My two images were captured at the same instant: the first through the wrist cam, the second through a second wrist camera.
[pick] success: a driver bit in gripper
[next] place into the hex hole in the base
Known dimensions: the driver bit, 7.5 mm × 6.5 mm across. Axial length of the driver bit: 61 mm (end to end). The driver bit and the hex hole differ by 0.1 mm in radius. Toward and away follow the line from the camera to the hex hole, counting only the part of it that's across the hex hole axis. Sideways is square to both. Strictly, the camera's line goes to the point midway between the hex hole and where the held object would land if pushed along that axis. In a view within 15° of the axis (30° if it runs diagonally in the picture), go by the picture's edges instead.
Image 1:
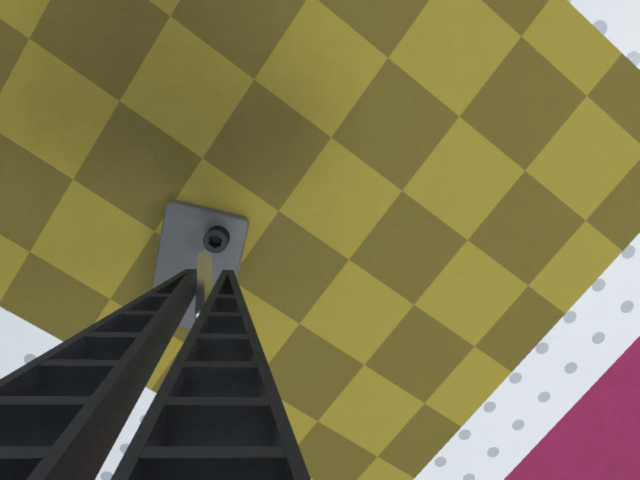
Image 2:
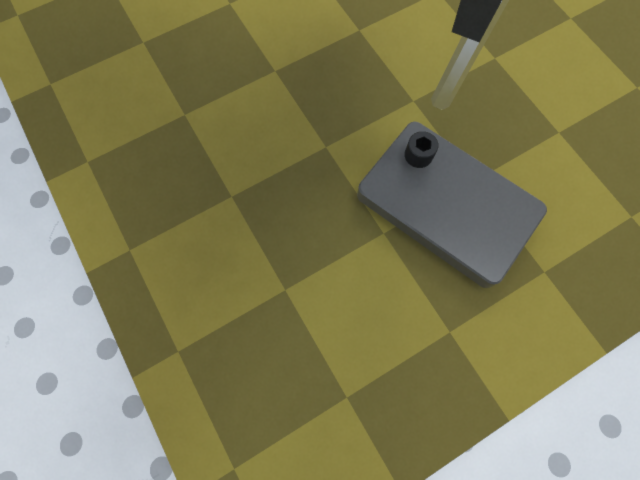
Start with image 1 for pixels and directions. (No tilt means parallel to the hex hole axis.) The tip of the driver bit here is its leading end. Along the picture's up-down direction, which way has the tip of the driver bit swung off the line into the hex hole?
Upward
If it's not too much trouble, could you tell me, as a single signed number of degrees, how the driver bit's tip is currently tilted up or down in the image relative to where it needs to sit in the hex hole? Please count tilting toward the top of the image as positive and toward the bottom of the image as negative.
+4°
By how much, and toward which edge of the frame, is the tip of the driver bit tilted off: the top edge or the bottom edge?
4° toward the top edge
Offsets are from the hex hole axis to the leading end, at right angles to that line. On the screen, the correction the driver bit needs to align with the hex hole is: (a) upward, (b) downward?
(b) downward
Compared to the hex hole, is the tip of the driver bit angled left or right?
Left.
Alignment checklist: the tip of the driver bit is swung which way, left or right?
left
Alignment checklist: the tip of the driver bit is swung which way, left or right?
left
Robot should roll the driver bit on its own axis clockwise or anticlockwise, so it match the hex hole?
clockwise
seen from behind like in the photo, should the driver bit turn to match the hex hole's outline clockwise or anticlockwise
clockwise
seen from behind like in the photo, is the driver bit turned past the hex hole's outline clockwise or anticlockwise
anticlockwise
